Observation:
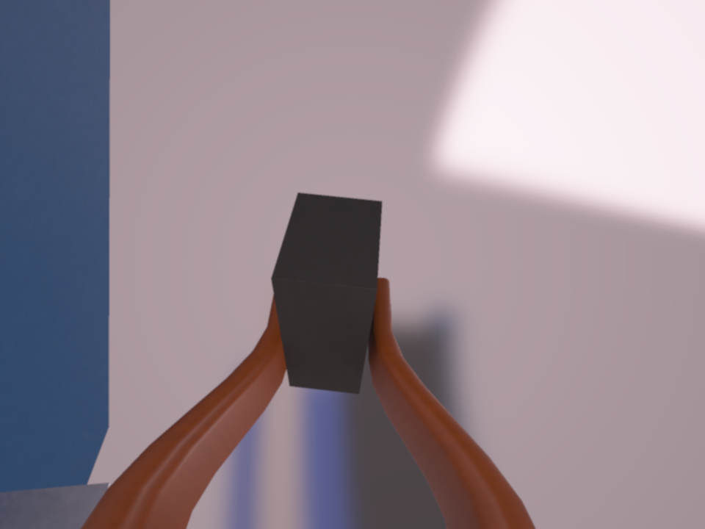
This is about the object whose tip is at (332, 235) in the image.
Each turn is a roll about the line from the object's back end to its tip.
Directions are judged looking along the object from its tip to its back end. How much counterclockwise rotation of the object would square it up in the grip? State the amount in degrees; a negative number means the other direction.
4
